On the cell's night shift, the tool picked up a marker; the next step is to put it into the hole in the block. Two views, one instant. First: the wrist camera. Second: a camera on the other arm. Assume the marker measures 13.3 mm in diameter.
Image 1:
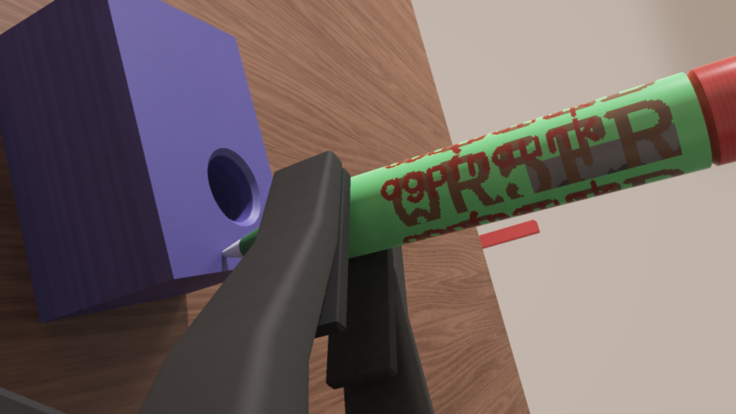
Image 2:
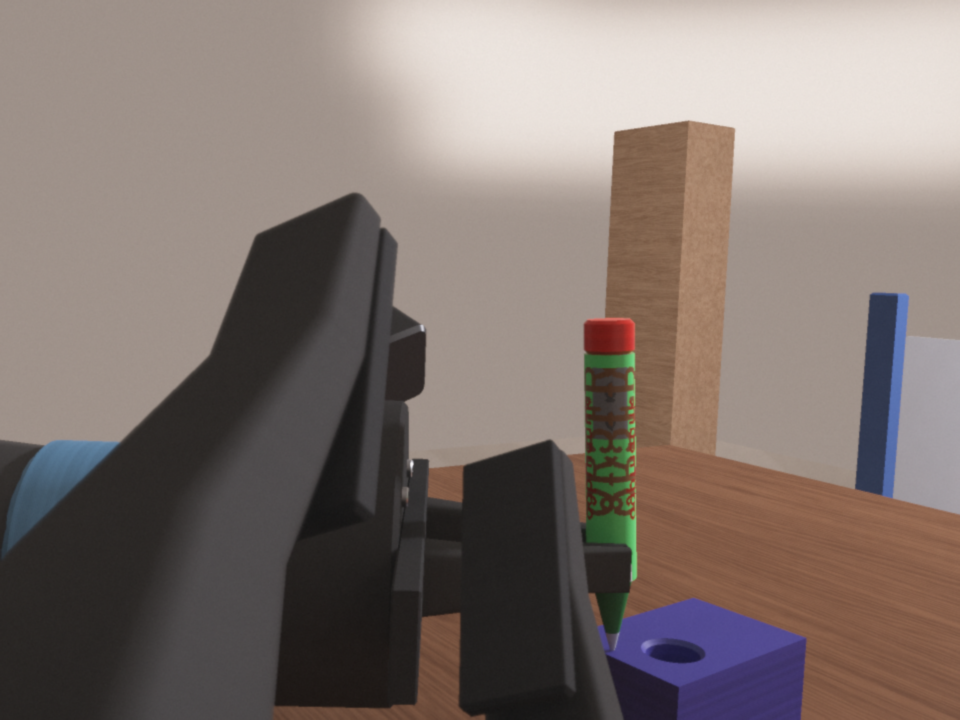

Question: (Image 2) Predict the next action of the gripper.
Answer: Tilt the marker's tail end 3° right, pivoting on its leading end. Shift the marker 16.3 mm right and 4.6 mm away from the camera. Then slide it straight in.
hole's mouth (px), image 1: (235, 186)
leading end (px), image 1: (224, 253)
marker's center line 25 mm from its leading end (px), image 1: (336, 222)
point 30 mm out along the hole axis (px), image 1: (361, 138)
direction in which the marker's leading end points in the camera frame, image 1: [-0.88, 0.25, 0.40]
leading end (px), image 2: (612, 649)
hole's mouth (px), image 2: (673, 650)
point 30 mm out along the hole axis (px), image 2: (679, 543)
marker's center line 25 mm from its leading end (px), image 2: (611, 559)
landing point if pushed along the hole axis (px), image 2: (612, 650)
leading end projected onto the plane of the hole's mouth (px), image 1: (223, 254)
